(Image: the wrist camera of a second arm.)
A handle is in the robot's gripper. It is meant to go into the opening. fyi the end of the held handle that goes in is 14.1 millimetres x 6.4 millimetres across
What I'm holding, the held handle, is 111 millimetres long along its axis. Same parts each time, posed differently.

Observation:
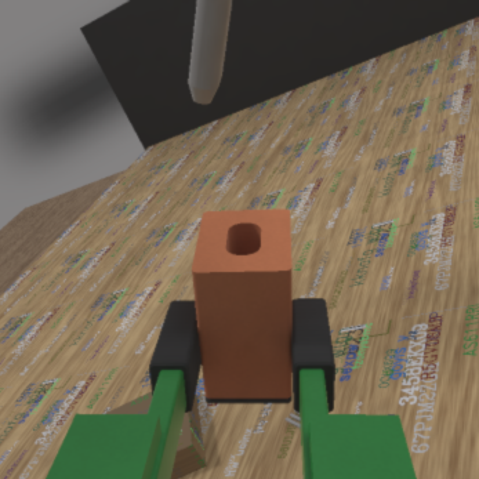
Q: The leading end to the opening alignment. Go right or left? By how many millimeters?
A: 7 mm right

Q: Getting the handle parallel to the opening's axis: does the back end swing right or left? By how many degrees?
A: 11.6° left

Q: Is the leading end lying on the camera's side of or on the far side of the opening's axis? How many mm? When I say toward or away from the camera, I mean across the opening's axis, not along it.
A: 12 mm to the far side

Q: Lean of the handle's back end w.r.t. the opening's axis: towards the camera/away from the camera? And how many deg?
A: 2.8° towards

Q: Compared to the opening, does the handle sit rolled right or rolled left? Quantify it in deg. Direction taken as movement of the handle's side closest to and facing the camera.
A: 1.4° left
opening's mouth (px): (243, 238)
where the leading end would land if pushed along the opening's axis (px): (212, 216)

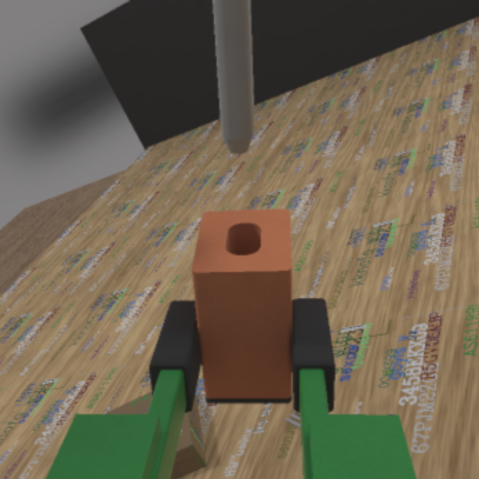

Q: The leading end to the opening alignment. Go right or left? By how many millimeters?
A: 0 mm

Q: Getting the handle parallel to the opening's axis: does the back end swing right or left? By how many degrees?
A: 0.0°

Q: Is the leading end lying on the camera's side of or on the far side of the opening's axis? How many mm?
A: 0 mm

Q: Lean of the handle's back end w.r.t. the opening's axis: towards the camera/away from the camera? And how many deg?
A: 0.0°

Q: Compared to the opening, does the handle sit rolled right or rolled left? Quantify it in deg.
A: 0.0°
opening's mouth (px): (243, 238)
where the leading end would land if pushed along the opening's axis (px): (243, 238)

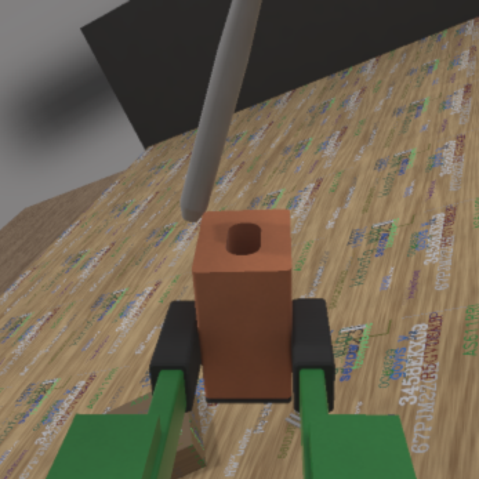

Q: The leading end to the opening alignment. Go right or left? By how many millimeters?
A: 12 mm right

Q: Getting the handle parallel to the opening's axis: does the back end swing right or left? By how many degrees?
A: 19.0° left

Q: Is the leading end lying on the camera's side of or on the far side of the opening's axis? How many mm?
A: 7 mm to the far side

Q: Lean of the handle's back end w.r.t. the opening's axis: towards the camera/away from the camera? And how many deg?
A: 3.0° away

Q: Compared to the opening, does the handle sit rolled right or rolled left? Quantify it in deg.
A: 0.0°
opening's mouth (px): (243, 238)
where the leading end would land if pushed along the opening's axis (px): (192, 228)
